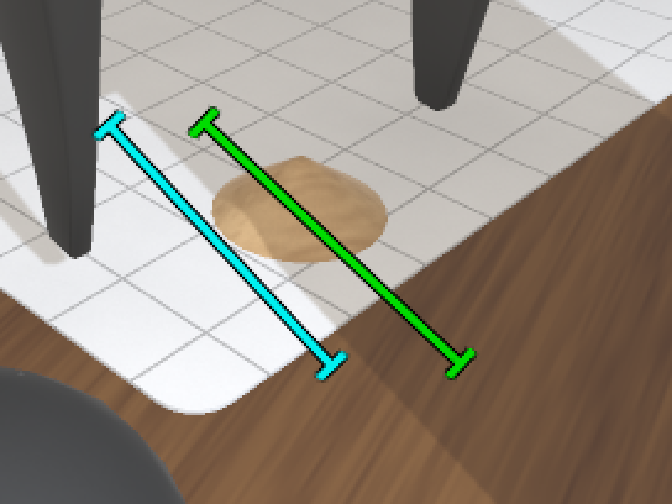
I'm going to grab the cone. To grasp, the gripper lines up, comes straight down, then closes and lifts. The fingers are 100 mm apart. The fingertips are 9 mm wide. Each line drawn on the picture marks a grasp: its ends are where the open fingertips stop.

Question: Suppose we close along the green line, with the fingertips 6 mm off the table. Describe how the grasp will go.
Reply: It slips out of the fingers as they lift.
